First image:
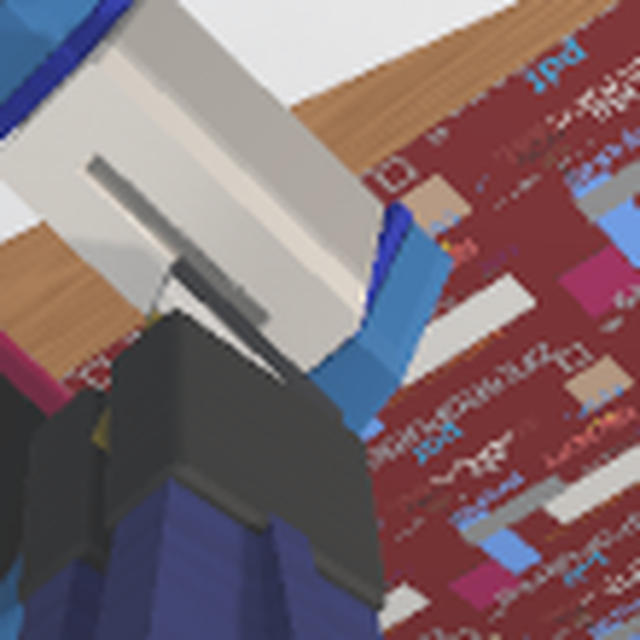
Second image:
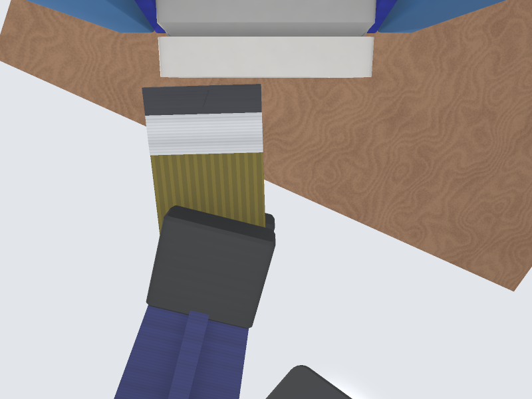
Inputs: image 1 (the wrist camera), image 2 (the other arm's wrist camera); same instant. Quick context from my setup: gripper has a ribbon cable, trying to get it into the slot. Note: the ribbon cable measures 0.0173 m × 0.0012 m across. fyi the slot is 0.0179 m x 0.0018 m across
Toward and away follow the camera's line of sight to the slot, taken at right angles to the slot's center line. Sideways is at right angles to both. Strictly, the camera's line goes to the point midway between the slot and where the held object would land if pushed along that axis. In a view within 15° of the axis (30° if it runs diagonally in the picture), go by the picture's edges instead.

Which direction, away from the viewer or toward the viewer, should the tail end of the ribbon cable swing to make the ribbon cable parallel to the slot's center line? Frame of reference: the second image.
Toward

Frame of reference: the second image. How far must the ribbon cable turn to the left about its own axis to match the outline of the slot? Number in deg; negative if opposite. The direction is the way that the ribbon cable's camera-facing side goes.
0

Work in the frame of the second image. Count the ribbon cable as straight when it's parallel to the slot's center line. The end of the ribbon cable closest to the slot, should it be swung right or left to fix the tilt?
It should be swung right.

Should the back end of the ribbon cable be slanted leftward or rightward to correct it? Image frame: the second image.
It should be slanted leftward.

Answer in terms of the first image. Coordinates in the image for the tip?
(258, 339)

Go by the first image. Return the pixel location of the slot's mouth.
(175, 244)

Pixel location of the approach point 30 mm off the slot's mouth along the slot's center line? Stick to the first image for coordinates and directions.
(81, 447)

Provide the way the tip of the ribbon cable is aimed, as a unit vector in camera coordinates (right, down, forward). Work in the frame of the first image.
[0.10, -0.35, 0.93]

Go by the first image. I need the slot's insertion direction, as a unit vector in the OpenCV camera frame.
[0.13, -0.41, 0.90]

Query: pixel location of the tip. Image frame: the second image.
(201, 85)

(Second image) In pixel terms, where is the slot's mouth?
(266, 77)

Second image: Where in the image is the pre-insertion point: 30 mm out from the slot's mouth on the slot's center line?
(266, 266)

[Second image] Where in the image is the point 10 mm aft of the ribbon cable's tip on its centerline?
(206, 152)

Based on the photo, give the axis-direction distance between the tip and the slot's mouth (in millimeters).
1.2

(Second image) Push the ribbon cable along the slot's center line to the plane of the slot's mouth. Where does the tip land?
(201, 77)

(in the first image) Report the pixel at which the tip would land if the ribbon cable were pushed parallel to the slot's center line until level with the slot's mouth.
(260, 332)
